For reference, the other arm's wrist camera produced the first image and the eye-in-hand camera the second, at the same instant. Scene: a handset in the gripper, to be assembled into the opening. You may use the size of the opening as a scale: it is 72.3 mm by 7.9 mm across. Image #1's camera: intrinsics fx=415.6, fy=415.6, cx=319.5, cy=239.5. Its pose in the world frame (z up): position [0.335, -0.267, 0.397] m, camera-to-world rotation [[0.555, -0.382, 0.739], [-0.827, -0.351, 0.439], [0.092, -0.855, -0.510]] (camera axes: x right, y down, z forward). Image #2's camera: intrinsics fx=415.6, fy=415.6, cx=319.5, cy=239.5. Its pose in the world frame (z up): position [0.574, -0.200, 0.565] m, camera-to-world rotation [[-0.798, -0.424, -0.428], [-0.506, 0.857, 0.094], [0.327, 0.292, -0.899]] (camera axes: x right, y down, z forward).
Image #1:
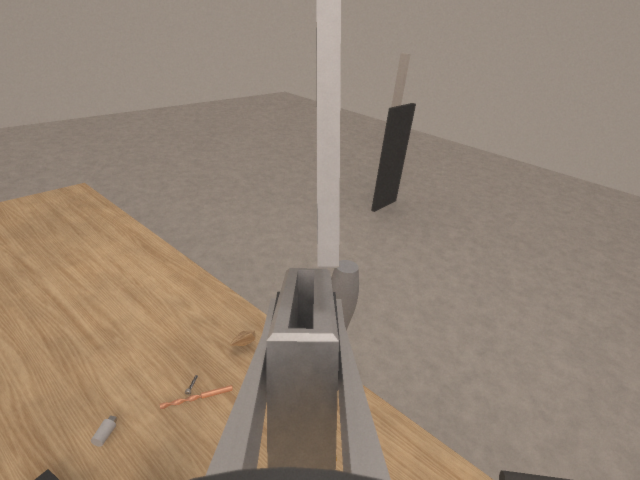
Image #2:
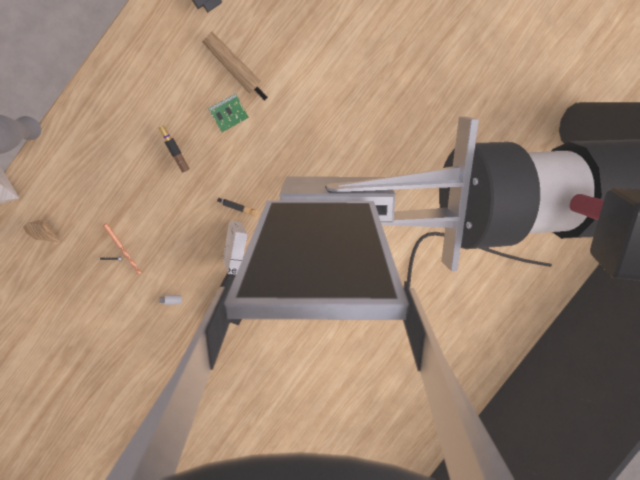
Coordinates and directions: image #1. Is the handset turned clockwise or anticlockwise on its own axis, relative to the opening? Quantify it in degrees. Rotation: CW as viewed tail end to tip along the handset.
0°

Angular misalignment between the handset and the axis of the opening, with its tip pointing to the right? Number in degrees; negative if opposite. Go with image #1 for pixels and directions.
1

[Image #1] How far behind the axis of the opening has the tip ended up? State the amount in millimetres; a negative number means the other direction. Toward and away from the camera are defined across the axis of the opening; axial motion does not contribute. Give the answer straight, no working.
11.7

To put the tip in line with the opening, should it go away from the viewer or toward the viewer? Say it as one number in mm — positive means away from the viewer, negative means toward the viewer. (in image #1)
-11.7

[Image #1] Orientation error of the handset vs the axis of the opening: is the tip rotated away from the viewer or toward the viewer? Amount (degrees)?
0°

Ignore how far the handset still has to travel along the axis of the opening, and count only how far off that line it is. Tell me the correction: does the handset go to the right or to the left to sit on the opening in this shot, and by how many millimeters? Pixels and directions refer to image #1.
To the left, 8.6 millimeters

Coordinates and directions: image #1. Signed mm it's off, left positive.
-8.6 mm
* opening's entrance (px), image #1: (304, 292)
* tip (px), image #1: (325, 246)
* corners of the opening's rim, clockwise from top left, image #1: (298, 269), (314, 270), (313, 328), (287, 328)
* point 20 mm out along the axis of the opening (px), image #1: (304, 243)
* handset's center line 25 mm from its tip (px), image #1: (325, 186)
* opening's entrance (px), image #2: (337, 209)
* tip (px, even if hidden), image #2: (320, 205)
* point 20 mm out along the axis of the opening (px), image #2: (337, 219)
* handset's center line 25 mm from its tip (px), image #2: (319, 218)
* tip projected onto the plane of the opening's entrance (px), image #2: (320, 198)
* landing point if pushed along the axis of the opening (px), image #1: (325, 284)

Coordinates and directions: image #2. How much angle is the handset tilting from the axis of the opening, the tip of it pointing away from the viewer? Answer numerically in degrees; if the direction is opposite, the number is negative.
-1
